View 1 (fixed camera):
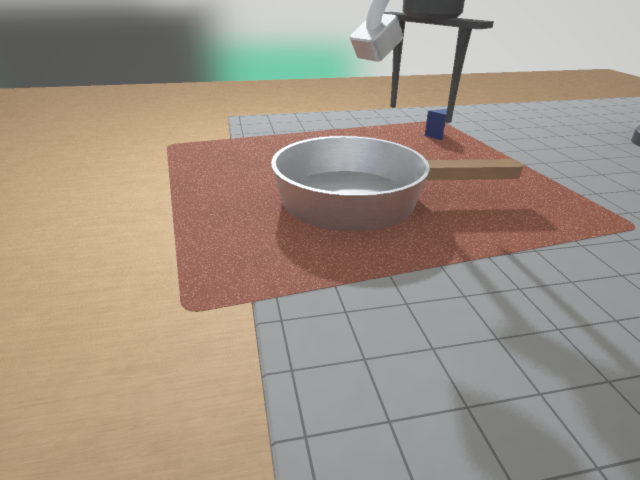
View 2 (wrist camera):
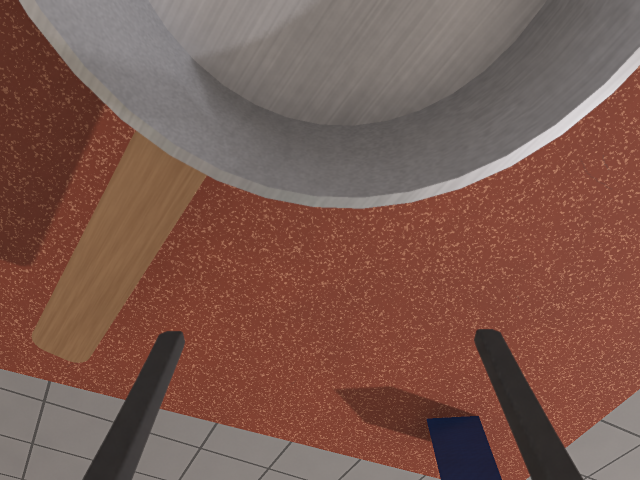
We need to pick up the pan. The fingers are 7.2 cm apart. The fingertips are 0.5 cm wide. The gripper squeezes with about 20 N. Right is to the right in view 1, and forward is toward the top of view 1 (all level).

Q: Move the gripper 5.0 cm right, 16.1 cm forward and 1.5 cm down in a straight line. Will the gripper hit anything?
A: No
